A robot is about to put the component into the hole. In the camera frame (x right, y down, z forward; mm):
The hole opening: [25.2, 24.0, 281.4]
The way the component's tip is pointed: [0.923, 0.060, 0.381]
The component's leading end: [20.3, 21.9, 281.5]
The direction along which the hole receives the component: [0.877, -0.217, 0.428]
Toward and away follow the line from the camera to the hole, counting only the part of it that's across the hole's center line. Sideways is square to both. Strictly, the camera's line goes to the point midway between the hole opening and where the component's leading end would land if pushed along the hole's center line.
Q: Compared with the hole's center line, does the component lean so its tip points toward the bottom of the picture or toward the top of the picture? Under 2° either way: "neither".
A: Down
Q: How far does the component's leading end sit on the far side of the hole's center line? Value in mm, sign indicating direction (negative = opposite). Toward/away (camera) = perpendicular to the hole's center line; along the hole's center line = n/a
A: 1.6
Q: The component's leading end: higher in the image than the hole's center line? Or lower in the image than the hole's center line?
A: Higher
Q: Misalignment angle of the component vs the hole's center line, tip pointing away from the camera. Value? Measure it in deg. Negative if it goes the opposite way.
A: -0.1
